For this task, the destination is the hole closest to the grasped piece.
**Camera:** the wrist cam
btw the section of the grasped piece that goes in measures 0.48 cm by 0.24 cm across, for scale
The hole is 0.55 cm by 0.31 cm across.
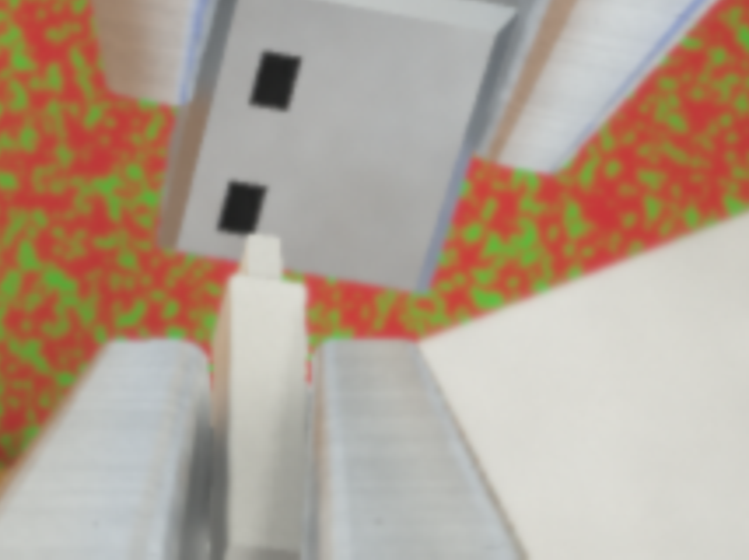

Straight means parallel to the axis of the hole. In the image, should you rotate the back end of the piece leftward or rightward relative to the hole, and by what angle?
Leftward, 2°

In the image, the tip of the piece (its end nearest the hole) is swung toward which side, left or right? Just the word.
left

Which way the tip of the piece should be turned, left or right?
It should be turned to the right.

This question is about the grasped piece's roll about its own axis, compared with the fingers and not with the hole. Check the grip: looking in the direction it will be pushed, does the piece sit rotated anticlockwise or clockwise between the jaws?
It sits rotated clockwise between the jaws.

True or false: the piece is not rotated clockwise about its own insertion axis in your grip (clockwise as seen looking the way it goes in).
False

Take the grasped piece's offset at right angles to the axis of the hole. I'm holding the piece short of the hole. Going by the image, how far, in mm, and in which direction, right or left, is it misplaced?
1 mm, left

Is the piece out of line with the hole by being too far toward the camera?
No

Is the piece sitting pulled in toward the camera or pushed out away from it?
Pushed out away from the camera, 4 mm.

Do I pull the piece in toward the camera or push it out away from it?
Pull it in toward the camera, 4 mm.
